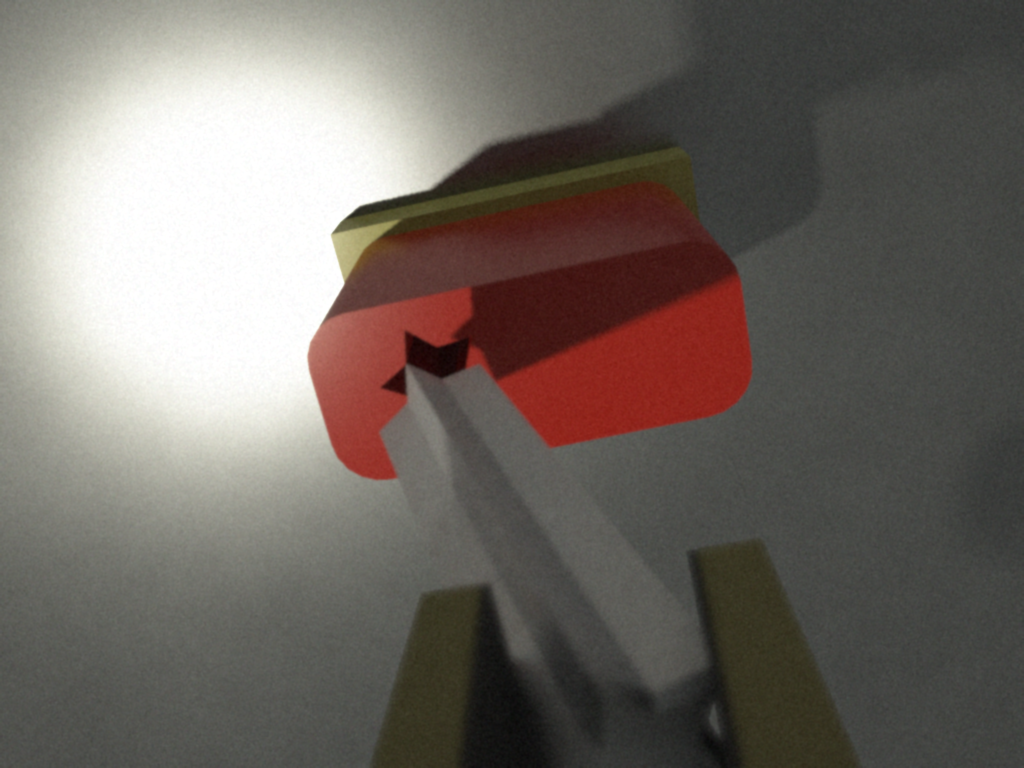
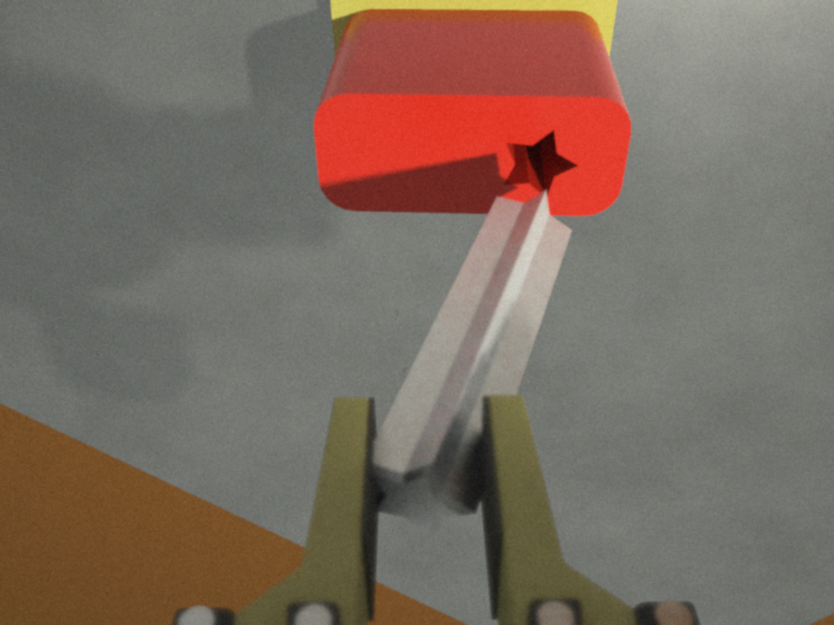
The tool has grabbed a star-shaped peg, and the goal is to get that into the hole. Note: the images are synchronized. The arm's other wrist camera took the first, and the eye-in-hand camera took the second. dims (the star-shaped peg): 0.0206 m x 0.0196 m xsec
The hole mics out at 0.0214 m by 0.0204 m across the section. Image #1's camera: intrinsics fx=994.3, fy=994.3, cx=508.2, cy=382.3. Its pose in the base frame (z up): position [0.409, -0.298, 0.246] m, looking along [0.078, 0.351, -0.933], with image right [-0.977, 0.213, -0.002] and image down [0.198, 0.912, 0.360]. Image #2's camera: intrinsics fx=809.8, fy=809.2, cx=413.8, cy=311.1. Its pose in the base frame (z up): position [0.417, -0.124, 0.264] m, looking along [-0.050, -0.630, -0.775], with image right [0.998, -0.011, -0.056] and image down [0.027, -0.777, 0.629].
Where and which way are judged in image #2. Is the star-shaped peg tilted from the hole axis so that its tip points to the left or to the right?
Right

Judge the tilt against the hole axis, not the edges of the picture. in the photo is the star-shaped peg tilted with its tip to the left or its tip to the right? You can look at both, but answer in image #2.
right

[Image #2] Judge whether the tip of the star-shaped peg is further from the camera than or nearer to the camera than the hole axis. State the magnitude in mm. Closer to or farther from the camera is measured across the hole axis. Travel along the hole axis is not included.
Further, 1.9 mm

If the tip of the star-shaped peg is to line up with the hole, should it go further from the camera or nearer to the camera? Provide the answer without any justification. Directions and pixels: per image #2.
Nearer

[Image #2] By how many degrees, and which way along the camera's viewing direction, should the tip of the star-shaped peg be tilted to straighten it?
3° toward the camera

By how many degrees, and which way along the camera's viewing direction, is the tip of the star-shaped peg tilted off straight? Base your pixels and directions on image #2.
3° away from the camera
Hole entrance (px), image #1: (434, 376)
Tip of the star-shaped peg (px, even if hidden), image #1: (438, 410)
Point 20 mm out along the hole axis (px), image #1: (426, 416)
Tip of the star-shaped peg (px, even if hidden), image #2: (530, 220)
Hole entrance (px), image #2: (537, 164)
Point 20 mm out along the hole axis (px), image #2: (542, 203)
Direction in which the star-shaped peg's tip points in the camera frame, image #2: [0.32, -0.60, 0.74]
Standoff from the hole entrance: 24.6 mm
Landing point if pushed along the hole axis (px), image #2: (525, 172)
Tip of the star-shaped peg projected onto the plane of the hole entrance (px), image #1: (447, 361)

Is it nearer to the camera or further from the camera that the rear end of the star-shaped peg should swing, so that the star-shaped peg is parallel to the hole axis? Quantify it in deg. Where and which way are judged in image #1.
Further, 6°

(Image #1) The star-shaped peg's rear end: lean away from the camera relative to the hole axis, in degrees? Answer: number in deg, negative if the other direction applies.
-6
